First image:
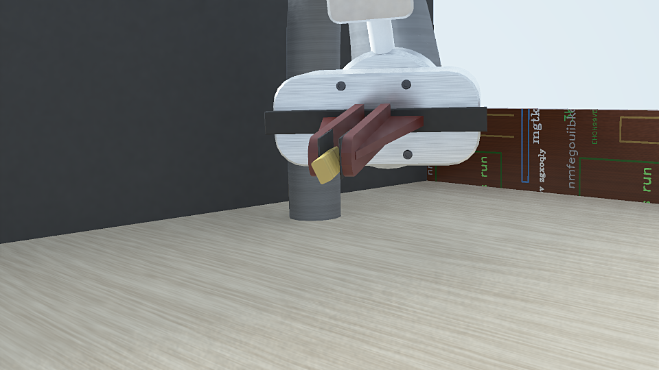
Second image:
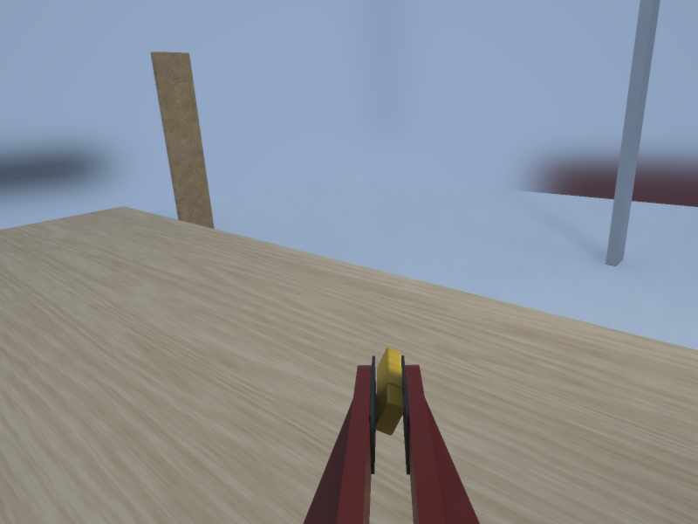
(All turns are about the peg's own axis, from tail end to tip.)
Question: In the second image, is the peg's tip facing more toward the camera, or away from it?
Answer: away
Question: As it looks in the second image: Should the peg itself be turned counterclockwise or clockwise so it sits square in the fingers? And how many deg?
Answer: counterclockwise, 25°
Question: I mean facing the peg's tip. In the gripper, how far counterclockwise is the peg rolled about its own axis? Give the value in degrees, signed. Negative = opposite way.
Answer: 25
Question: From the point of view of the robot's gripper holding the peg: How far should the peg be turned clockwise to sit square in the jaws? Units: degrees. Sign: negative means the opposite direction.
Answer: -25
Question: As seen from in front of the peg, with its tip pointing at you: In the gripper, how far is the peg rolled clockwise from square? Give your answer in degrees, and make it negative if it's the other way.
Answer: -25
